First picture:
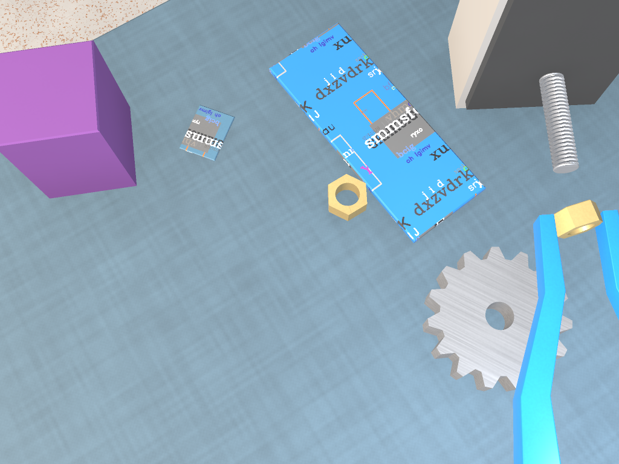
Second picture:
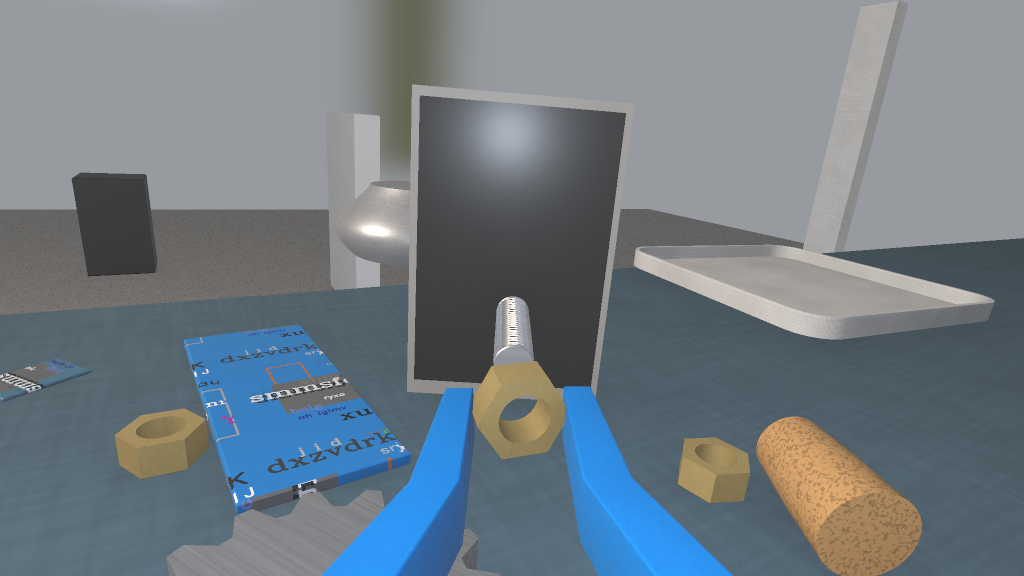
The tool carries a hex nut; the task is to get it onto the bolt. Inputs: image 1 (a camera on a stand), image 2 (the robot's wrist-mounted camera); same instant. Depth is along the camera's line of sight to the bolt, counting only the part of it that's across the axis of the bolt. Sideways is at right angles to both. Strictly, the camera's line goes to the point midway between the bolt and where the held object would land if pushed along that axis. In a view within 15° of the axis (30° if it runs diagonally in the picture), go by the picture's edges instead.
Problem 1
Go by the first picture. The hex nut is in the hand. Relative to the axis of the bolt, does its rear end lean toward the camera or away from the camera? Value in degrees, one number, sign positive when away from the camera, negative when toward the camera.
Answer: 6

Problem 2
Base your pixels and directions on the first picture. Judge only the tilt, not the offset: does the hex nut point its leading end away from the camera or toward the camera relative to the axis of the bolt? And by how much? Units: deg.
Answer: Toward, 6°

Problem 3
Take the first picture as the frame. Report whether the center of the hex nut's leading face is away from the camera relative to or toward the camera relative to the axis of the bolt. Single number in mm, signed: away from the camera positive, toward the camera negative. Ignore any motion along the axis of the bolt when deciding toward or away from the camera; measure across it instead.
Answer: 0.0
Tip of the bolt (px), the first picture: (566,169)
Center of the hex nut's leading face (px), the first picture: (572,209)
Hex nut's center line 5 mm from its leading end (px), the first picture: (577,221)
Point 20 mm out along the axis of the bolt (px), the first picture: (574,217)
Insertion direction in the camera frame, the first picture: [-0.04, -0.95, 0.30]
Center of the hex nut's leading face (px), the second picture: (513,398)
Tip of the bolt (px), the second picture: (513,364)
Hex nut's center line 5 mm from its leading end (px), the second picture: (520,410)
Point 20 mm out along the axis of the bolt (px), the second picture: (514,406)
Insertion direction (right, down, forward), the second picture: [-0.02, -0.30, 0.95]
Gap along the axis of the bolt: 16.6 mm
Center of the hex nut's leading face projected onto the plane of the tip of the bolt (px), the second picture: (513,365)
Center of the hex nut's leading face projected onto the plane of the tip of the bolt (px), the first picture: (565,169)

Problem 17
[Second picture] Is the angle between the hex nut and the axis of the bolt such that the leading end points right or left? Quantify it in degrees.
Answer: Left, 14°

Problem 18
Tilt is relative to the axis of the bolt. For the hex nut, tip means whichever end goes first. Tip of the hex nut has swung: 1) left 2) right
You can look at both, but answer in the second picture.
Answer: 1
